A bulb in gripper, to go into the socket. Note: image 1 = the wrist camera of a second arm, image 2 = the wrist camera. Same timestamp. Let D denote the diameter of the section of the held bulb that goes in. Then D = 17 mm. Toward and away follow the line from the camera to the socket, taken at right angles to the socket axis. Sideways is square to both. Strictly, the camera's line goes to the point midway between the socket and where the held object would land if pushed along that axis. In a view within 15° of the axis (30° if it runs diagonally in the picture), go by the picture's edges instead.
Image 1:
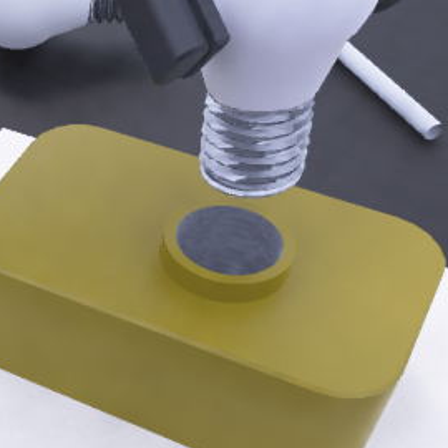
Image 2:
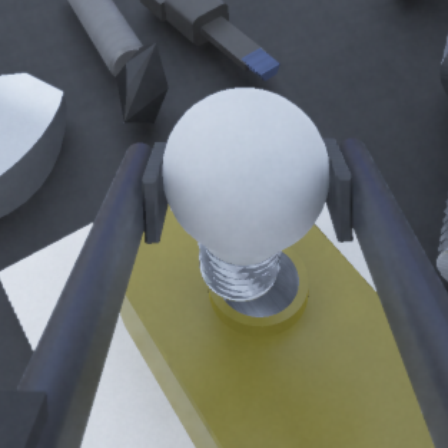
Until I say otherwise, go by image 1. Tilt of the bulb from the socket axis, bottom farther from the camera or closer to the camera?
closer
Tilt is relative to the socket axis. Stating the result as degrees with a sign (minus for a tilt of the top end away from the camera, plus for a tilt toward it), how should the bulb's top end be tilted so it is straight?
+2°
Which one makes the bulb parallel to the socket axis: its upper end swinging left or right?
right
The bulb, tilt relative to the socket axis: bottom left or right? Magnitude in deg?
right, 6 degrees
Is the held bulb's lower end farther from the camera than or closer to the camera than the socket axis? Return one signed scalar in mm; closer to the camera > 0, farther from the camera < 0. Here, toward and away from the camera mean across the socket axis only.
-5.3
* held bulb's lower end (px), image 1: (249, 171)
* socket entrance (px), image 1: (229, 239)
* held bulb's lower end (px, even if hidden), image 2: (238, 265)
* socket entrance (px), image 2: (257, 279)
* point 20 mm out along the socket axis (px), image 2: (256, 225)
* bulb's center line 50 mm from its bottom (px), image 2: (248, 122)
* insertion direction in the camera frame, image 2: [0.09, 0.75, 0.66]
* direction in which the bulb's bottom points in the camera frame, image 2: [0.04, 0.68, 0.73]
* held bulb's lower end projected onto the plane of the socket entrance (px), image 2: (240, 293)
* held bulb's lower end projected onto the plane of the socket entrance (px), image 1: (235, 220)
